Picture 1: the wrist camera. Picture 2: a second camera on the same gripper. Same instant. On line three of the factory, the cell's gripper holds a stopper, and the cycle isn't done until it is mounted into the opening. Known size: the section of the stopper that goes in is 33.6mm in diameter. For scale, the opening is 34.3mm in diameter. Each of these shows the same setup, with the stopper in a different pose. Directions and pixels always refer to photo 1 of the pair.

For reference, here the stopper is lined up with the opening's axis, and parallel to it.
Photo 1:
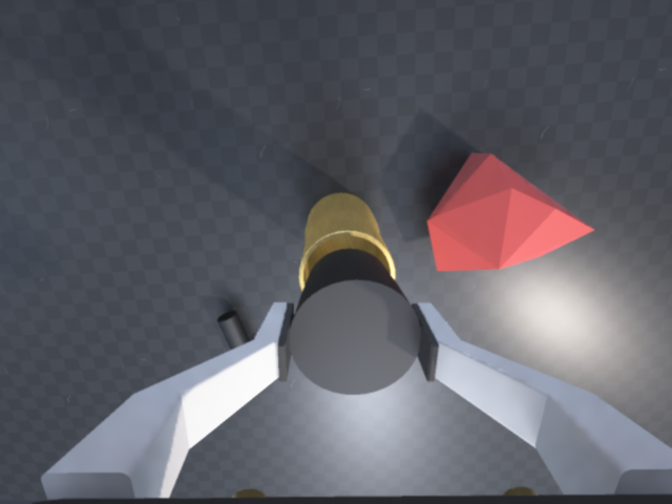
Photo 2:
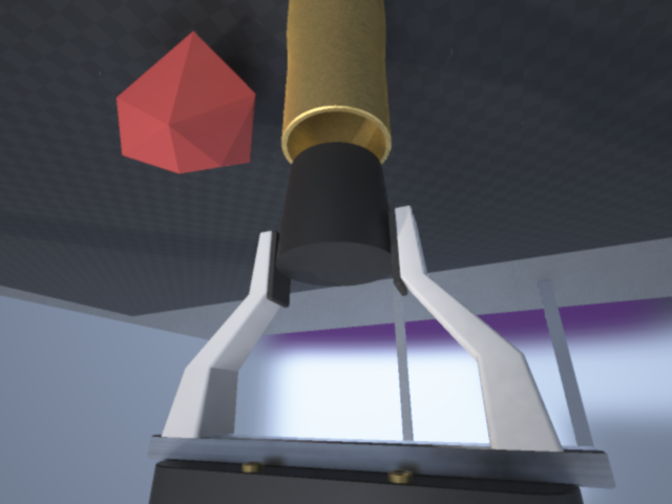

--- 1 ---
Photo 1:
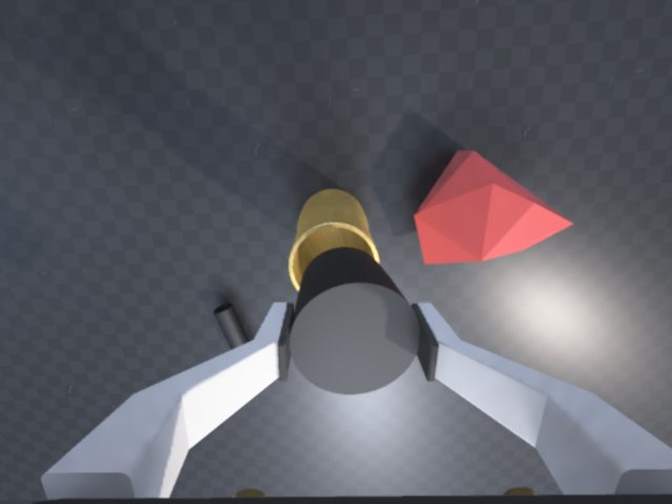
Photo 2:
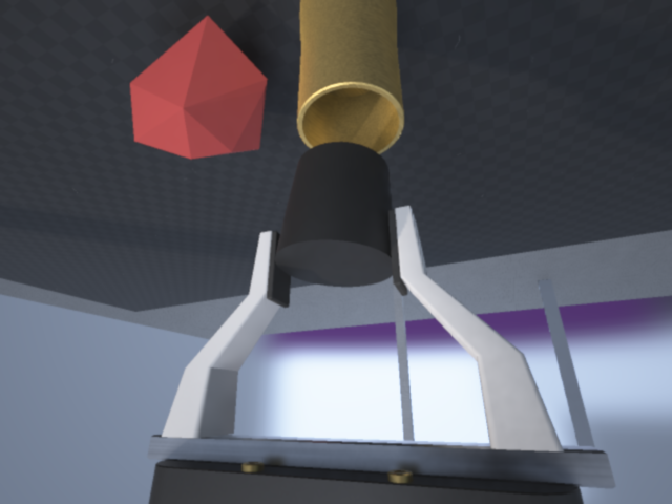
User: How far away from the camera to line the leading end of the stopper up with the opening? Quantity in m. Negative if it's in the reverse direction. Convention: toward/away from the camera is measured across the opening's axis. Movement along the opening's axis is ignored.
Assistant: 0.000
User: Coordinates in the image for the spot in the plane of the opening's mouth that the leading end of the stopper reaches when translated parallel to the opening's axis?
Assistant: [341, 267]
